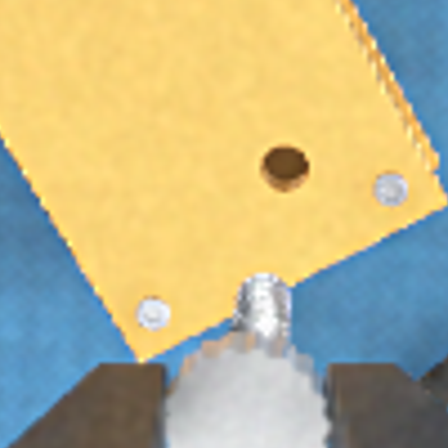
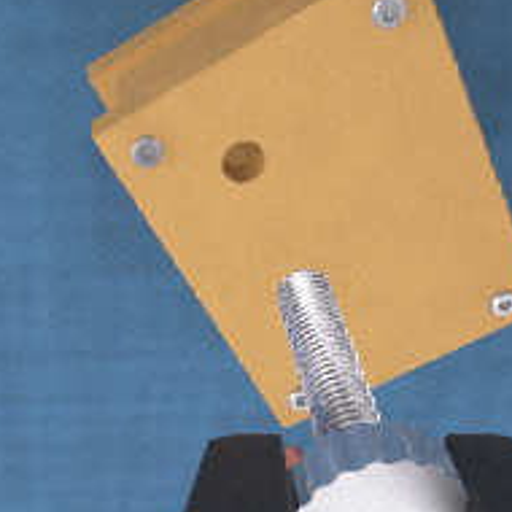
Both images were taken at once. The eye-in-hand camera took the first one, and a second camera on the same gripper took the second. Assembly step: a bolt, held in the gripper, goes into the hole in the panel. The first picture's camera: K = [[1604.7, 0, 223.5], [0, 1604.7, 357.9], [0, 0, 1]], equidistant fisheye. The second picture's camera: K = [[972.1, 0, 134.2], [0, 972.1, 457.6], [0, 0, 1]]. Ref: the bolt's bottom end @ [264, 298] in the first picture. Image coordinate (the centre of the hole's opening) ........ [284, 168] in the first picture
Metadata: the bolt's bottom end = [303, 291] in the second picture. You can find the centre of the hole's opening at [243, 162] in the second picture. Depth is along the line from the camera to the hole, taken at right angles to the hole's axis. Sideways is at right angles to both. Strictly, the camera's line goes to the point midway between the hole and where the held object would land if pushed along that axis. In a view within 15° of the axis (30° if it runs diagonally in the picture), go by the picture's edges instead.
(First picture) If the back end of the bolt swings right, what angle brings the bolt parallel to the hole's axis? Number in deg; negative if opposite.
-0.4
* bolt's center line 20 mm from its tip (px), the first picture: [254, 366]
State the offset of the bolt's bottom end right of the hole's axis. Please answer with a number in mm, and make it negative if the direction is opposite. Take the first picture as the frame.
-0.5
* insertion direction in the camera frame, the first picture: [0.08, -0.35, 0.93]
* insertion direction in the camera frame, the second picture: [-0.06, -0.67, 0.74]
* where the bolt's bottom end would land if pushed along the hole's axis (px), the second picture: [249, 133]
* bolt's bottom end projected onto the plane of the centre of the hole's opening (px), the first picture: [280, 200]
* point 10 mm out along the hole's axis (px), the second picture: [254, 196]
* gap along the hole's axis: 39.7 mm
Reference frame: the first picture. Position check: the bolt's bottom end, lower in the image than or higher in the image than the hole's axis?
lower
